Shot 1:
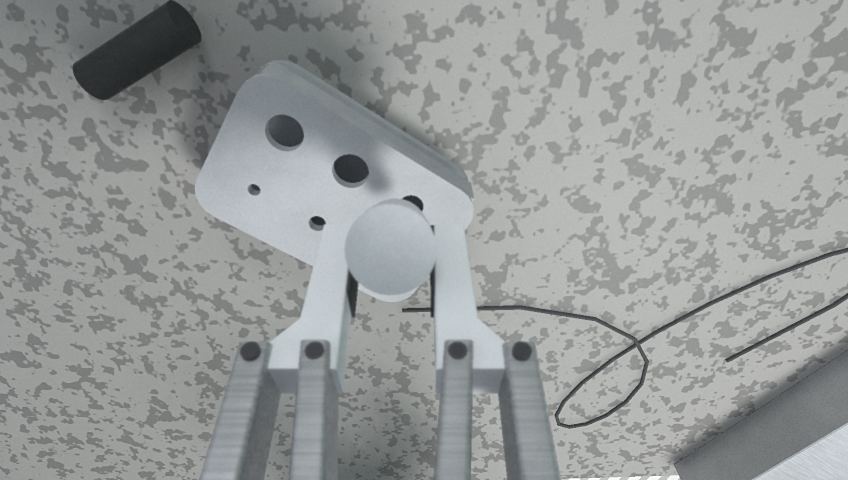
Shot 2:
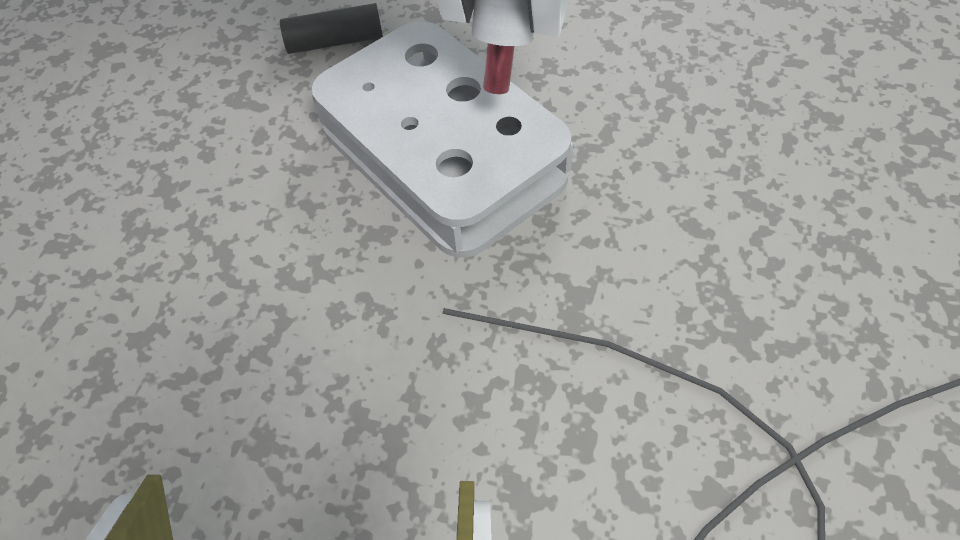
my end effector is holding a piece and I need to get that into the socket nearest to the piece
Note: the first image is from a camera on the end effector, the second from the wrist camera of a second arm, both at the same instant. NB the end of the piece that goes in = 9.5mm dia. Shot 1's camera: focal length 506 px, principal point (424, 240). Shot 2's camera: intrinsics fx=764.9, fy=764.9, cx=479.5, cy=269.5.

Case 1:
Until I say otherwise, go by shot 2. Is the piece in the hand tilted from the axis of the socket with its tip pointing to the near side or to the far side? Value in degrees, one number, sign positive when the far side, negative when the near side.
-23.2
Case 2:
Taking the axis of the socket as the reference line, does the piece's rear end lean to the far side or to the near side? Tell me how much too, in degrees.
far side, 23.2 degrees
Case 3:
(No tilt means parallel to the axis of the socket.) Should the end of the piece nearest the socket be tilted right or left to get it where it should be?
right
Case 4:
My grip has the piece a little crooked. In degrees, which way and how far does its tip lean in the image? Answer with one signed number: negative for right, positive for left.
7.9°
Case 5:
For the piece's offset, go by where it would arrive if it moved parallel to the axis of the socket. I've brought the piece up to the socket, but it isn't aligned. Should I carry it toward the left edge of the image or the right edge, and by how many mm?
The right edge, 4.4 mm
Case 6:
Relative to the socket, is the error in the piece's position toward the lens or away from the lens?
Away from the lens
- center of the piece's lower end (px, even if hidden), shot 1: (396, 225)
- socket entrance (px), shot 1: (411, 206)
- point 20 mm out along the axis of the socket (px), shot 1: (410, 233)
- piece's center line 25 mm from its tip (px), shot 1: (394, 234)
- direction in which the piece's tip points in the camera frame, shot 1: [-0.03, -0.13, 0.99]
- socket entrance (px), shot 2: (508, 126)
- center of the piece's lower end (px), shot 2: (496, 89)
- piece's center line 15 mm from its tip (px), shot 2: (500, 48)
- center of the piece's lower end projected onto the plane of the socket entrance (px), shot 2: (497, 121)
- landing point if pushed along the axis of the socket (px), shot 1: (398, 204)
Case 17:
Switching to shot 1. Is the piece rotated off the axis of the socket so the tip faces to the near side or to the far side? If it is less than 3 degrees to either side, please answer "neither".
far side
